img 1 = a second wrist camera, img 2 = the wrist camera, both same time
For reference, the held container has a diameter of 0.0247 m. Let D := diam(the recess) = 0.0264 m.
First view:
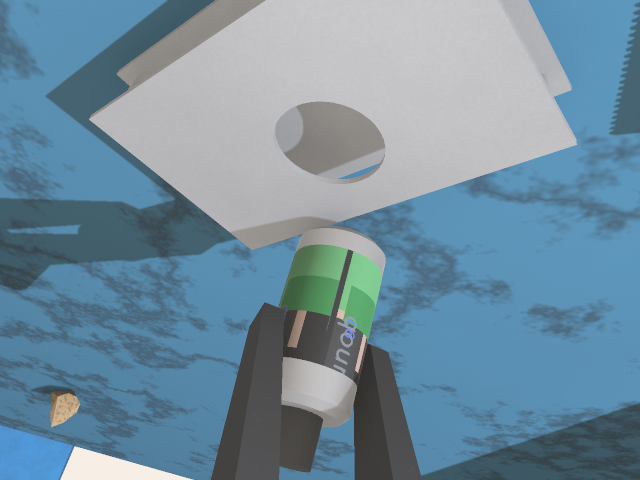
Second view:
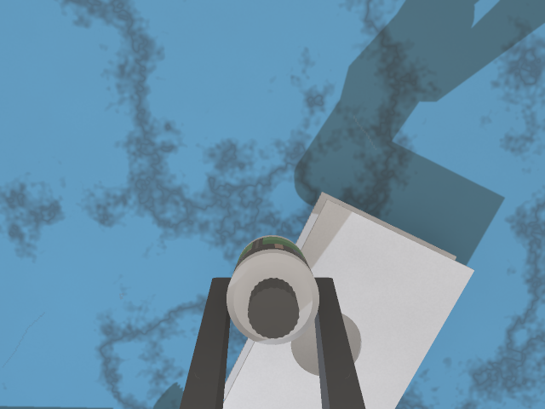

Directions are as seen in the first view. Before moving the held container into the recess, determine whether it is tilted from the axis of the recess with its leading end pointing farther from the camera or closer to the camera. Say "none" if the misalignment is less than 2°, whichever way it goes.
closer
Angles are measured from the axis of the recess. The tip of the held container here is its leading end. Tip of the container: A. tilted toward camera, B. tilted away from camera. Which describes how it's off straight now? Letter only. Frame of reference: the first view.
A
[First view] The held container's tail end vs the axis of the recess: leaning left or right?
left
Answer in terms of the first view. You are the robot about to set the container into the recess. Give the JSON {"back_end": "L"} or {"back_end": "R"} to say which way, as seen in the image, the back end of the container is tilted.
{"back_end": "L"}
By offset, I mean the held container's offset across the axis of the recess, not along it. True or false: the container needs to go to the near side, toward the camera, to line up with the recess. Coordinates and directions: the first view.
True
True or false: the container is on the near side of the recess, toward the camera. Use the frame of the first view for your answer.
False
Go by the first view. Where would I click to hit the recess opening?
(328, 146)
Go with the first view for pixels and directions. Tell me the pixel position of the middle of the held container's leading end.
(343, 245)
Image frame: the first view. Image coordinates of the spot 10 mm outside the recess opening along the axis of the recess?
(320, 177)
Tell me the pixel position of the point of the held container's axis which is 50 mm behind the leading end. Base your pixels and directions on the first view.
(295, 424)
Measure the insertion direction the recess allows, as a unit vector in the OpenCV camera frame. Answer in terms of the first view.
[0.19, -0.80, 0.57]
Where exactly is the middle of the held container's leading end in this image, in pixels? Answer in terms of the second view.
(271, 268)
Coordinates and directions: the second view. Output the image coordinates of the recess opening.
(326, 343)
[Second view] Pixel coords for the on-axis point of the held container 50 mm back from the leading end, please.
(273, 303)
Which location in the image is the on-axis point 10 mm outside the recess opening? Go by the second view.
(329, 356)
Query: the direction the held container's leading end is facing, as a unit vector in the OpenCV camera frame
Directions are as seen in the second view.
[-0.01, -0.05, 1.00]
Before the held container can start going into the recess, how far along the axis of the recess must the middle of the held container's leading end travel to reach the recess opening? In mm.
2.5 mm
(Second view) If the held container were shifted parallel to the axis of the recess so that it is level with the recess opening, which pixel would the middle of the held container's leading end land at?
(271, 266)
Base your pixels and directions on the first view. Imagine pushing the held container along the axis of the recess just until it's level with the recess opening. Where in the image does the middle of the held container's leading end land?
(345, 238)
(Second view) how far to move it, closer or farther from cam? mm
farther, 32.5 mm
